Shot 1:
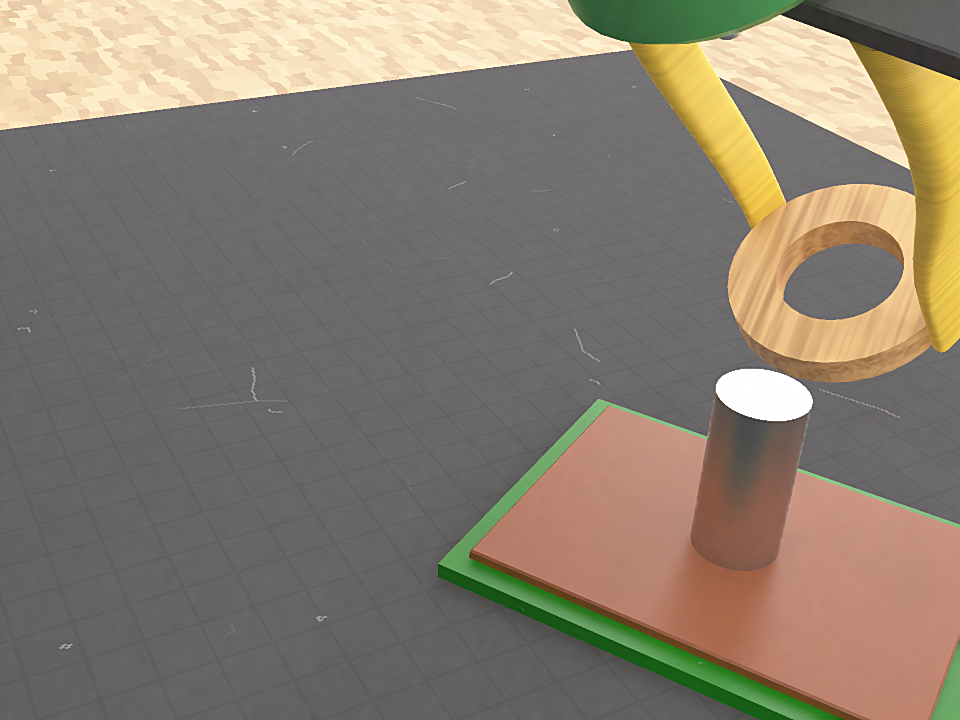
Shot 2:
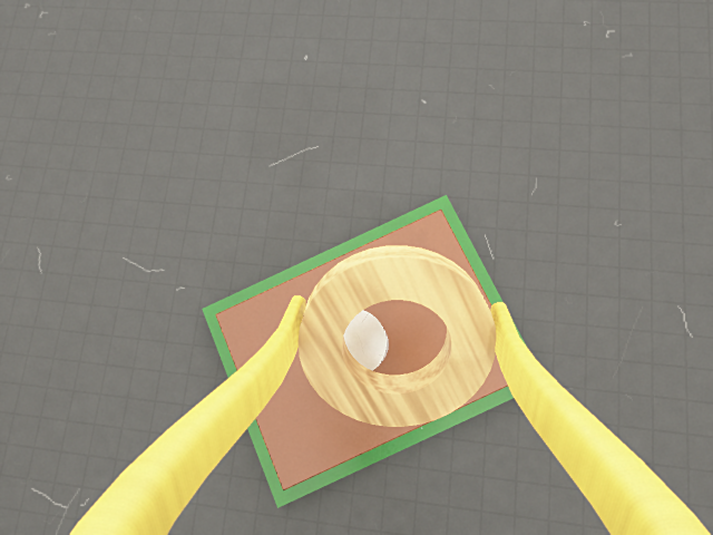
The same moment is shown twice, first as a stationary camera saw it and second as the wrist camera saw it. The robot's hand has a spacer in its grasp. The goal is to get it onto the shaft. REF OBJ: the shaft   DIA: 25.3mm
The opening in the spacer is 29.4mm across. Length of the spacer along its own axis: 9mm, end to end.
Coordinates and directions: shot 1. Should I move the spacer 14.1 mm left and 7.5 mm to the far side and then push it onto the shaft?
Not yet. Tilt the spacer's tail end 17° right and 29° to the far side, pivoting on its leading end. Then make that move, and slide it straight on.

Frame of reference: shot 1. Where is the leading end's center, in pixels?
[844, 291]

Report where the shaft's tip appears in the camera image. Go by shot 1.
[763, 394]

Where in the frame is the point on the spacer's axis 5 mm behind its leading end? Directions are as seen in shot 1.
[841, 278]

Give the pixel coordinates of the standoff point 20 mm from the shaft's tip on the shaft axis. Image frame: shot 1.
[777, 328]

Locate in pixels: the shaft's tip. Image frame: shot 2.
[352, 342]

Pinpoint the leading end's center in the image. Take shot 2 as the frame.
[394, 332]

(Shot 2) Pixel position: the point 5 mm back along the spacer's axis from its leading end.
[395, 341]

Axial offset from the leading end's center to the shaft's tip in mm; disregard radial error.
37.6 mm

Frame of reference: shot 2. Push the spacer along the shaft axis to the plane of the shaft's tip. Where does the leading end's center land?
[395, 335]

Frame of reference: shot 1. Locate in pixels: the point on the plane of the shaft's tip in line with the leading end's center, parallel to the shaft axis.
[815, 420]

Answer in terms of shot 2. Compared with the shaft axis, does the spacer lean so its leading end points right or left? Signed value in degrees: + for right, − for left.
-2

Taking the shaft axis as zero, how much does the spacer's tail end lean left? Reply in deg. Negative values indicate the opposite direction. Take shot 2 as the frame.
-2

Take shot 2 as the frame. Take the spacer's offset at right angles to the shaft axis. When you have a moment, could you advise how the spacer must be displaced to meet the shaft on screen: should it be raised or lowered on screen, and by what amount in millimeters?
Lowered, 2.4 mm

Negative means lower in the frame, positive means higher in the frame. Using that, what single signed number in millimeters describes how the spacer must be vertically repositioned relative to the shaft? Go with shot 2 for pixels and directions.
-2.4 mm
